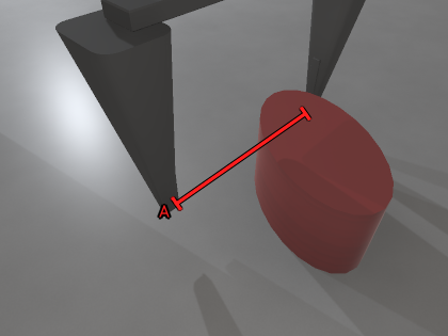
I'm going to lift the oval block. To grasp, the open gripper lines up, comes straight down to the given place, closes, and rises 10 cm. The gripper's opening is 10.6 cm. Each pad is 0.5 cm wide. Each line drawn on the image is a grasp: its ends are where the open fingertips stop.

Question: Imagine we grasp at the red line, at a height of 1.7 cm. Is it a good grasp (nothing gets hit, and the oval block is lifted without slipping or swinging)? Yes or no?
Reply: No
